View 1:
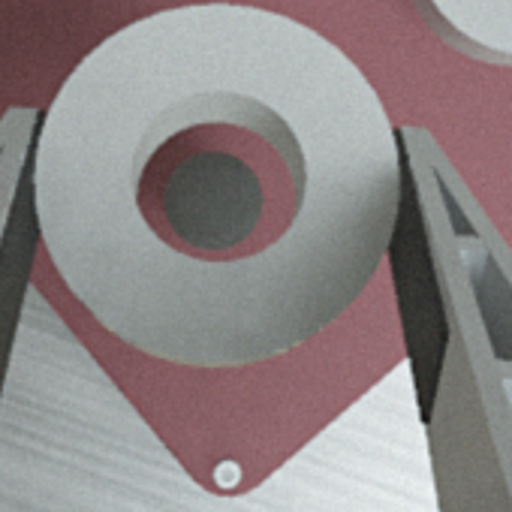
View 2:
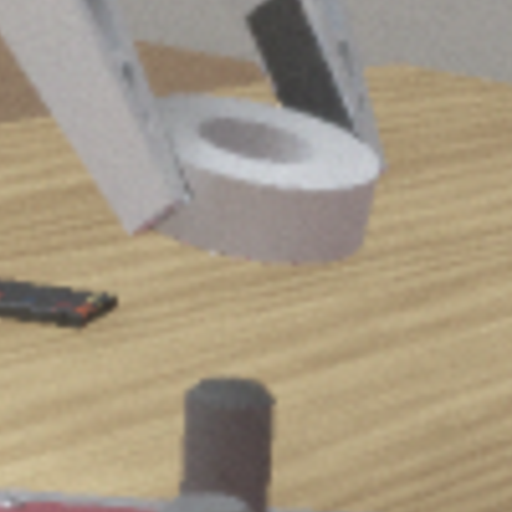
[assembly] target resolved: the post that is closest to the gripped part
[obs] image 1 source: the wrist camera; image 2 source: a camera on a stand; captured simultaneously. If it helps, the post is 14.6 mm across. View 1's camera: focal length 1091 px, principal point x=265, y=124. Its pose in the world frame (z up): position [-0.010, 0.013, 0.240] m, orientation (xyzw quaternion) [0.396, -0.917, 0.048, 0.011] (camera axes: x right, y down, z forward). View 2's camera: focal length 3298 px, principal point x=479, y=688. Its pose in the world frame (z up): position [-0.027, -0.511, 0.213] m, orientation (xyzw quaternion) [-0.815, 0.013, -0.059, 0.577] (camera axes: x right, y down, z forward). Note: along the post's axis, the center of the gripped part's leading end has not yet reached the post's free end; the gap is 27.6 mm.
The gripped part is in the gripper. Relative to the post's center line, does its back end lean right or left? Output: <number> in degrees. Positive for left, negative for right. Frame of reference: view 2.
-7.6

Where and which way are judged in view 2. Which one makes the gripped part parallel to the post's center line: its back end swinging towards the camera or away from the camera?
away

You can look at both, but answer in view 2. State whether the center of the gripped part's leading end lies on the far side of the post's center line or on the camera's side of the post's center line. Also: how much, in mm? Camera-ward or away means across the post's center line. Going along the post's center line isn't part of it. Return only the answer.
0.0 mm
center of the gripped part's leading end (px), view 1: x=216, y=198
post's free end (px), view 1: x=213, y=200
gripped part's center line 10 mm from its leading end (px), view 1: x=218, y=180
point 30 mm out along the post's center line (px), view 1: x=216, y=198
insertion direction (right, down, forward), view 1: [-0.06, 0.08, 1.00]
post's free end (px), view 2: x=231, y=384
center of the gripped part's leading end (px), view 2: x=240, y=216
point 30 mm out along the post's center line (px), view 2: x=241, y=201
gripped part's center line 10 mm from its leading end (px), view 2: x=252, y=157
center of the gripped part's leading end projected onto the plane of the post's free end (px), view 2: x=231, y=384
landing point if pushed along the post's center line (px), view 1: x=213, y=200
